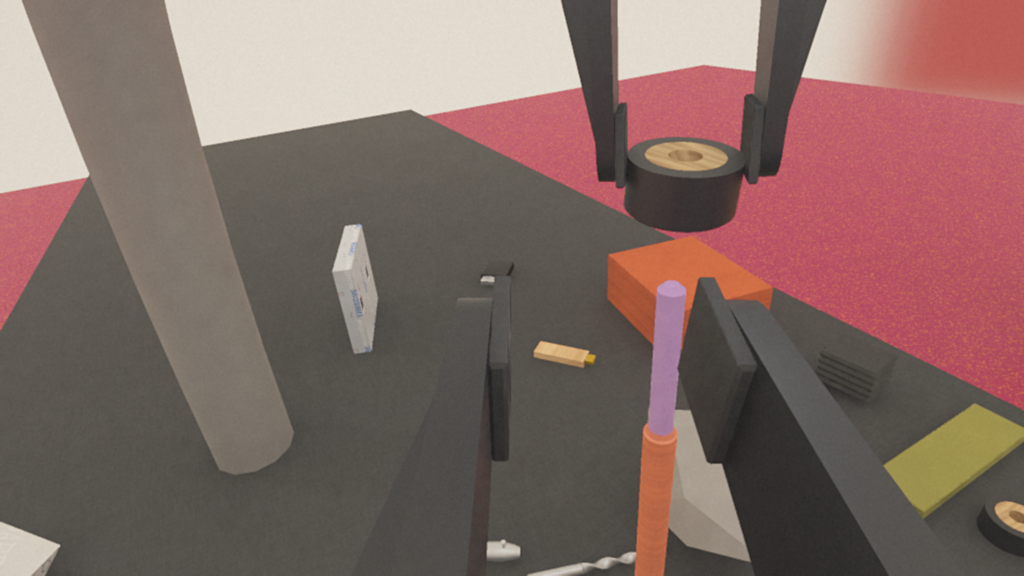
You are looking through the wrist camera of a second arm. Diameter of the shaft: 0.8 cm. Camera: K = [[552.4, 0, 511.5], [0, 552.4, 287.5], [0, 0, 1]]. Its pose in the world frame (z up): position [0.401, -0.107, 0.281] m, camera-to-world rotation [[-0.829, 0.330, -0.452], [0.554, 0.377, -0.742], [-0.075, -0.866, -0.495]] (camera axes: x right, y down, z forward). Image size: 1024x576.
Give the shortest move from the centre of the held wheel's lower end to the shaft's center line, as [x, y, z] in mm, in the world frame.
[-1.6, -1.4, 0.0]
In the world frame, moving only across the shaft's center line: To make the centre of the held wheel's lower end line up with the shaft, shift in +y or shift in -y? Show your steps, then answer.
Move right ≈ 0.0 mm, along [-0.64, 0.77, 0.00]
Move away from the camera ≈ 2.1 mm, along [-0.77, -0.64, 0.00]
y: 0.0 × 0.77 + 2.1 × -0.64 = -1.3 mm
=> -y
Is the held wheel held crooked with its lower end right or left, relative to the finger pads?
Left
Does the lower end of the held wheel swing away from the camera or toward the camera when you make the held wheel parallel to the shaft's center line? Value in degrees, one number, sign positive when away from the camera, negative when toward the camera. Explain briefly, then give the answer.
If it were straight, the held wheel would be seen about 68° from end-on
It's seen about 65° from end-on
Its tail end leans 68 - 65 = 3° toward the camera, so its lower end points away from the camera
=> -3
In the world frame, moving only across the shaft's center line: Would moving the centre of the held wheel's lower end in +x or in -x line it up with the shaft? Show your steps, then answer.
Move right ≈ 0.0 mm, along [-0.64, 0.77, 0.00]
Move away from the camera ≈ 2.1 mm, along [-0.77, -0.64, 0.00]
x: 0.0 × -0.64 + 2.1 × -0.77 = -1.6 mm
=> -x
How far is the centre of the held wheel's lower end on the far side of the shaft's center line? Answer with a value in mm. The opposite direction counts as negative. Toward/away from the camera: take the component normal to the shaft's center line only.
-2.1
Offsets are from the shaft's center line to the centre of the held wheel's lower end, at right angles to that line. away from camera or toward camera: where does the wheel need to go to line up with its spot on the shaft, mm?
away from camera, 2.1 mm
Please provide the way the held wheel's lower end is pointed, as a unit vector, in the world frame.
[-0.01, -0.08, -1.00]
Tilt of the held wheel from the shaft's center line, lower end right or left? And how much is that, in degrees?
Left, 3°
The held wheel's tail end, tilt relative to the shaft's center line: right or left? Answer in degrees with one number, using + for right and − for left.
3
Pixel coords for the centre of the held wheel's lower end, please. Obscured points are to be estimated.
(678, 208)
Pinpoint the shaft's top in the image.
(672, 283)
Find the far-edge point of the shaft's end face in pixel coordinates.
(672, 280)
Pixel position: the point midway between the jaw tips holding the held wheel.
(683, 176)
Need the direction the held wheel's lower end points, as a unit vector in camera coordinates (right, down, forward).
[0.04, 0.83, 0.56]
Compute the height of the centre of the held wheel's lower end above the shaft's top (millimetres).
23.6 mm
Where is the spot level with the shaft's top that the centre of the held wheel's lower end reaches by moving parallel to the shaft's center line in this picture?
(671, 287)
